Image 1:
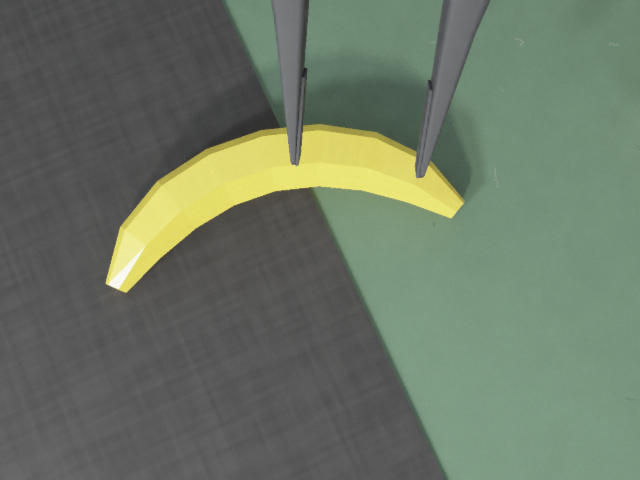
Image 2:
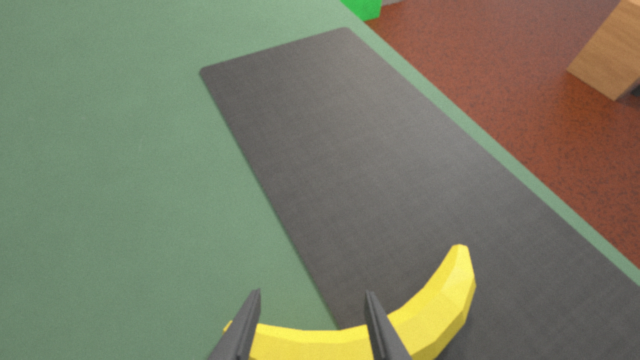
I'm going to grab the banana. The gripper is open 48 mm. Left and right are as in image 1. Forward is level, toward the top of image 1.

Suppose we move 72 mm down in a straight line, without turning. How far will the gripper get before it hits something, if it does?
About 43 mm
